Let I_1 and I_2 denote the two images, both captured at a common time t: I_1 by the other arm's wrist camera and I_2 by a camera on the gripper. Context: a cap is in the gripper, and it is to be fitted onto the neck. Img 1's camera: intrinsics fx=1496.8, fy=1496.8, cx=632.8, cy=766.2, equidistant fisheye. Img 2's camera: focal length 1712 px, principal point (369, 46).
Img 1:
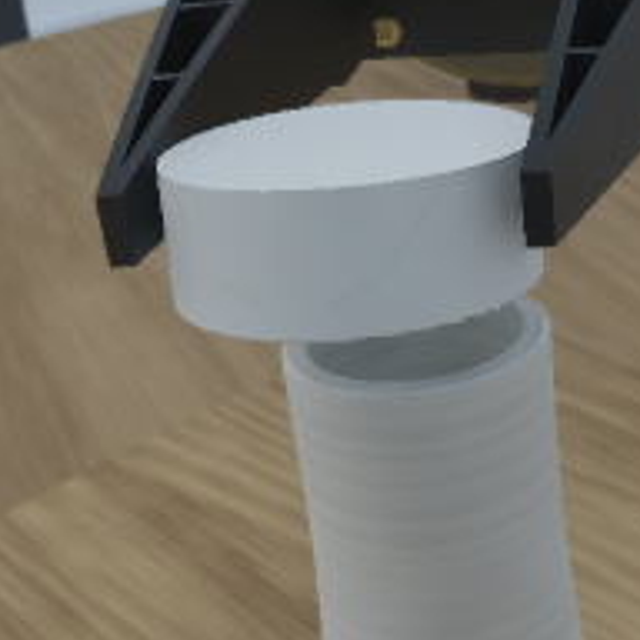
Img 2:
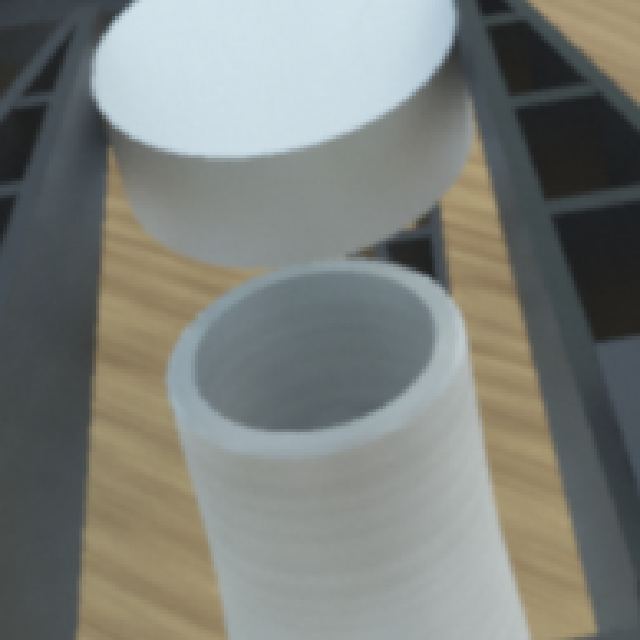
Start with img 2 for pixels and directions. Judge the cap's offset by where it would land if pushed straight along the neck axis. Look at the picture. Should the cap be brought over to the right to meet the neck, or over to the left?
left

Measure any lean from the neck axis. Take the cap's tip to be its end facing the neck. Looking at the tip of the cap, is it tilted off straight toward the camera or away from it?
Away

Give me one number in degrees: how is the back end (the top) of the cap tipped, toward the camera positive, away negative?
+6°

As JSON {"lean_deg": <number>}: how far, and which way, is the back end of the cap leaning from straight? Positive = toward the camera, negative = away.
{"lean_deg": 6}

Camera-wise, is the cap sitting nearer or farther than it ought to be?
farther

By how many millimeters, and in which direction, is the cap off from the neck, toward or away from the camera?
14.3 mm away from the camera

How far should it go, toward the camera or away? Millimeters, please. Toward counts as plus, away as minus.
+14.3 mm
